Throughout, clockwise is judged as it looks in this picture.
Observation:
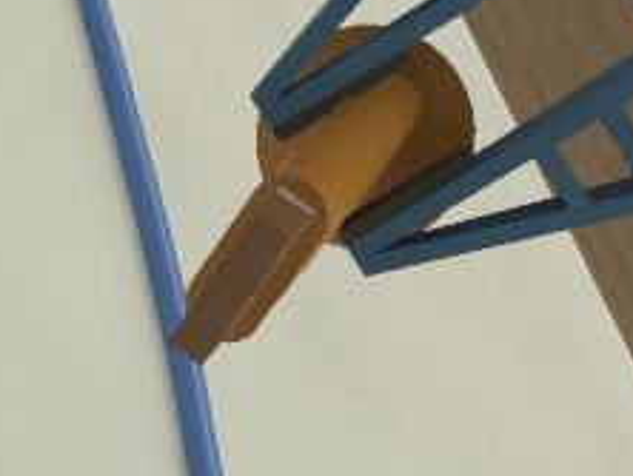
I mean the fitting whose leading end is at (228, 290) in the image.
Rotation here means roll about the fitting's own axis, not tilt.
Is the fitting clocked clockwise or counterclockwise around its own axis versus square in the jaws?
counterclockwise
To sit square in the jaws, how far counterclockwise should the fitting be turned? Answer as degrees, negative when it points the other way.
-24
